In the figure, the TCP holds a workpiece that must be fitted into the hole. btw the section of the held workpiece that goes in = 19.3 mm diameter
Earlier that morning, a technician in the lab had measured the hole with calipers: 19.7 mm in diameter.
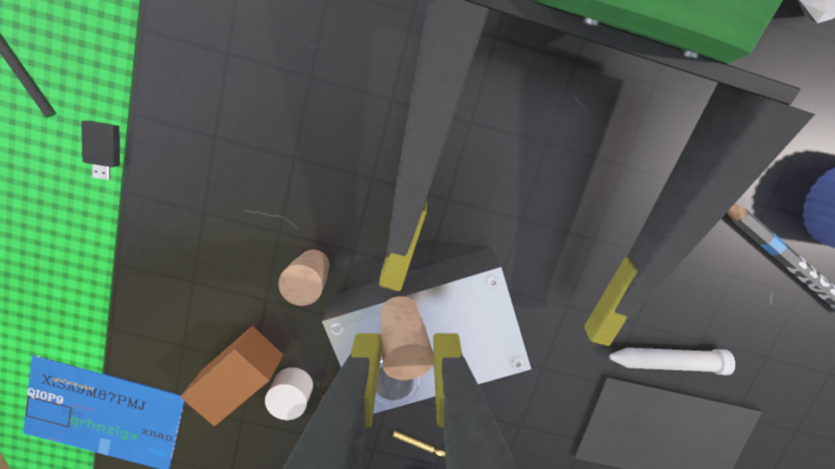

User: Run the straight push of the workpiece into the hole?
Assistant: Not yet. Swing the workpiece's tail end 11° to the left and 18° nearer to the camera, pivoting on its leading end. Shift the workpiece 39.2 mm further from the camera. Then slide it straight in.

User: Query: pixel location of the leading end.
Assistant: (398, 310)

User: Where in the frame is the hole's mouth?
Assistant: (393, 382)

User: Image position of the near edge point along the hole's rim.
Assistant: (394, 363)

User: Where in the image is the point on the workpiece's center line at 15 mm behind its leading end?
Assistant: (403, 335)

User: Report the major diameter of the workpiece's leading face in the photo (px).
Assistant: 37

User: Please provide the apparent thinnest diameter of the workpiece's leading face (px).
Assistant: 27

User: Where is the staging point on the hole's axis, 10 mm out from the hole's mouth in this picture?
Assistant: (392, 395)

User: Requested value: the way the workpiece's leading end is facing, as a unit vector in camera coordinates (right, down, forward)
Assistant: [-0.17, -0.56, 0.81]

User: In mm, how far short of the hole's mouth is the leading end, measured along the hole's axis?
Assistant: 4.3 mm

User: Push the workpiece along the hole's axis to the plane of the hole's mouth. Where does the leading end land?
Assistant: (399, 306)

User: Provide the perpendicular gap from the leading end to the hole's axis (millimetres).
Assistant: 39.2
